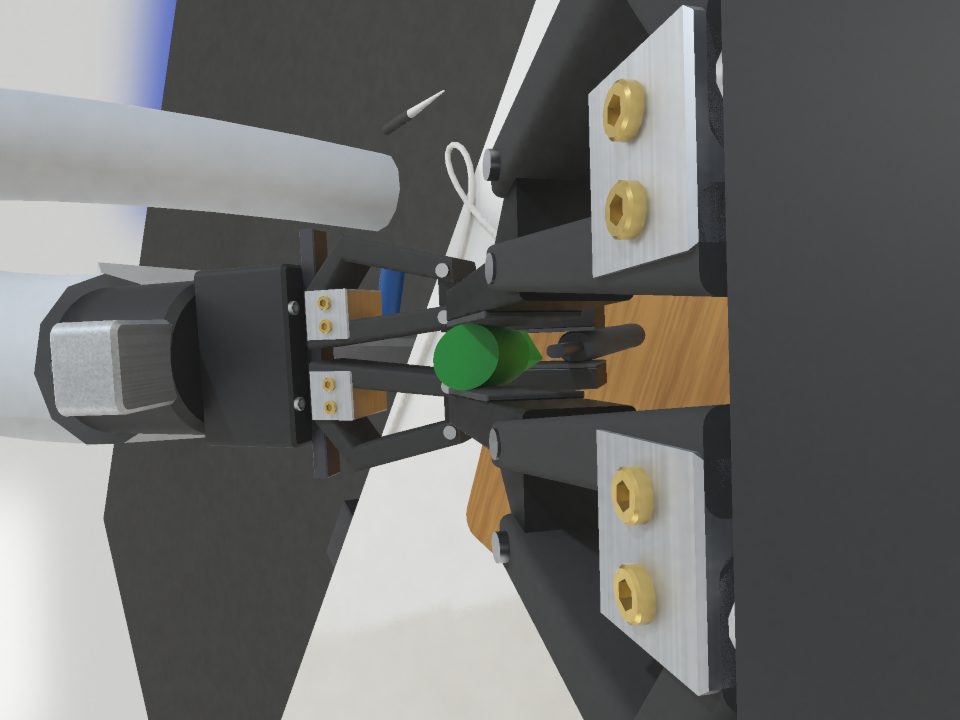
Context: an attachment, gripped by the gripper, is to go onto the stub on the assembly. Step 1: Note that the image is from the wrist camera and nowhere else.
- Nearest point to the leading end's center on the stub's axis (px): (525, 357)
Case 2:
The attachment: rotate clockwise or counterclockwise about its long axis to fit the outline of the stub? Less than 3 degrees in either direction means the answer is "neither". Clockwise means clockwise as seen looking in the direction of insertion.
Clockwise
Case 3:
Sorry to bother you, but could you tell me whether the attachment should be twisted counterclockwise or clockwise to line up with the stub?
Clockwise
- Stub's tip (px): (555, 351)
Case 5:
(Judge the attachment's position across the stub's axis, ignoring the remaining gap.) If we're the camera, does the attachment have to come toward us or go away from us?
toward us
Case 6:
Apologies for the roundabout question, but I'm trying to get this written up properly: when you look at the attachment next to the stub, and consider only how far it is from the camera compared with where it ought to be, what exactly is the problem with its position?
It's too far from the camera
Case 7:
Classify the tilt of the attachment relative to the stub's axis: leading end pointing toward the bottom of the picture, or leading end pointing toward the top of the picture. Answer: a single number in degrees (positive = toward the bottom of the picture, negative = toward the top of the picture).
3
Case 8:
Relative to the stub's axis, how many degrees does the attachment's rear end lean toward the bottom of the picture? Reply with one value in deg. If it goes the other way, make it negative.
-3
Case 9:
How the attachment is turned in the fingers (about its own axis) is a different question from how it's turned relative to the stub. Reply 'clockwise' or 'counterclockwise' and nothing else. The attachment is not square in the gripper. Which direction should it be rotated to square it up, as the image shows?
clockwise
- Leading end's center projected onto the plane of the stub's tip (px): (549, 349)
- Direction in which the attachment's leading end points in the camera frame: [0.34, -0.01, 0.94]
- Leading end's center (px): (518, 355)
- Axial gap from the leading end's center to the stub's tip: 26.1 mm
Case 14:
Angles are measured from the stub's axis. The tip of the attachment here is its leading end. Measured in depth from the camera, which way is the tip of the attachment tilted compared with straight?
Away from the camera
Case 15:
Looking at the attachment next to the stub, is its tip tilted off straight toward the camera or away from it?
Its tip is tilted off away from the camera.
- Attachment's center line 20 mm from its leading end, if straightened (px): (487, 361)
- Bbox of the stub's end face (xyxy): [546, 344, 565, 357]
